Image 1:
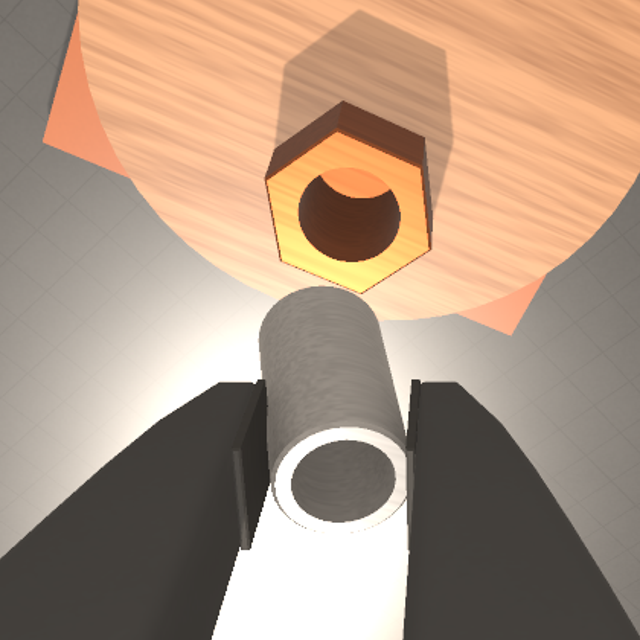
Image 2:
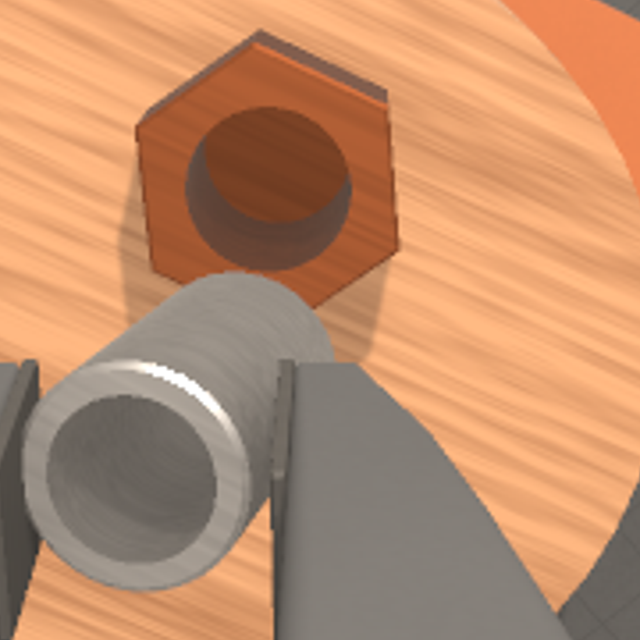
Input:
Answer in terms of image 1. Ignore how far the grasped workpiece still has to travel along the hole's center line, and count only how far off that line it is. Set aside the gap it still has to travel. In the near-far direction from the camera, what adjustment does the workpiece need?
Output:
Move it farther from the camera.
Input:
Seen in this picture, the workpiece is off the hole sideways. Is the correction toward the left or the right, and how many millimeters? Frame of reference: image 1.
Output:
Toward the right, 0.8 mm
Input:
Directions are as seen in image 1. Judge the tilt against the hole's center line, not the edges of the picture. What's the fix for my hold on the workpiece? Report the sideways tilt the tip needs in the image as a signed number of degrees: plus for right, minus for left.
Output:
10°
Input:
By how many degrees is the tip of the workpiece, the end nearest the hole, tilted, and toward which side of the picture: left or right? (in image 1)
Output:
10° to the left
